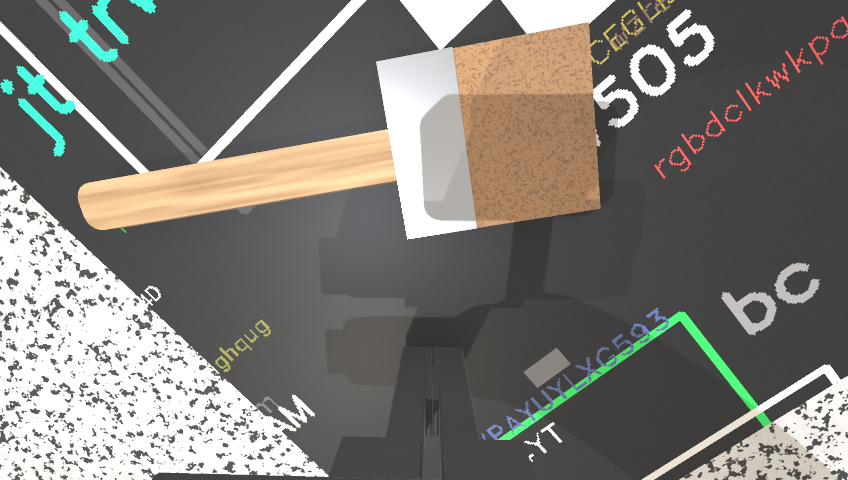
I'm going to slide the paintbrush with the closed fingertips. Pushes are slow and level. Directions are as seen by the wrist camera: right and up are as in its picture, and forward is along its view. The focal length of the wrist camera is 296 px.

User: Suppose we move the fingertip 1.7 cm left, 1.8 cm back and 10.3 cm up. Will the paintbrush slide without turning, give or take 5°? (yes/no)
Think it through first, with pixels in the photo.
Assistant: The push goes from (432, 361) to (387, 103).
In the photo, it goes mostly up.
The center of mass is at (396, 156).
The push's line passes through the center of mass.
Pushing up, through the center of mass, slides it with almost no turn.
Answer: yes
